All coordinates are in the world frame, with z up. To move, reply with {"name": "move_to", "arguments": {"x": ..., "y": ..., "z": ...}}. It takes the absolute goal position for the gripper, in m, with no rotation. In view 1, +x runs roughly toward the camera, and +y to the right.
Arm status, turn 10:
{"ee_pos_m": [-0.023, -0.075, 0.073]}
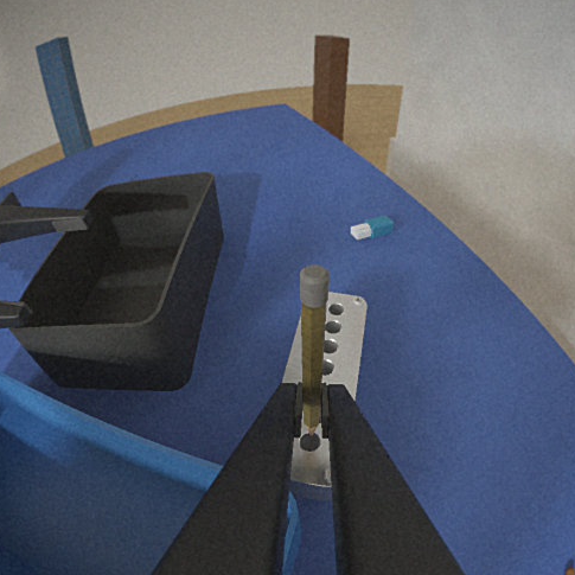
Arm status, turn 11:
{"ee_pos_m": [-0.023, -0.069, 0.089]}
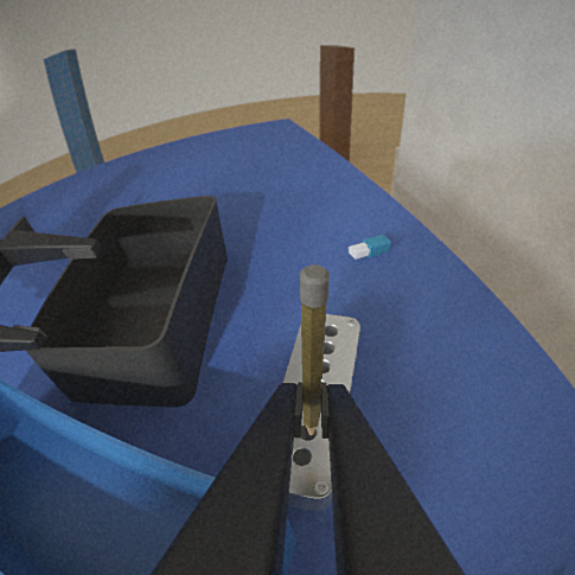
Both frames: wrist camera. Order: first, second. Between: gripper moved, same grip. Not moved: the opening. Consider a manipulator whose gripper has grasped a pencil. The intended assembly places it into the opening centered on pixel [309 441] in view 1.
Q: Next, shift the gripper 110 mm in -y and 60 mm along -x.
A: {"name": "move_to", "arguments": {"x": -0.083, "y": -0.179, "z": 0.089}}
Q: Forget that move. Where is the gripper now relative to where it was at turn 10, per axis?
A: [0.000, 0.006, 0.016]
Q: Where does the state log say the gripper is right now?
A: [-0.023, -0.069, 0.089]
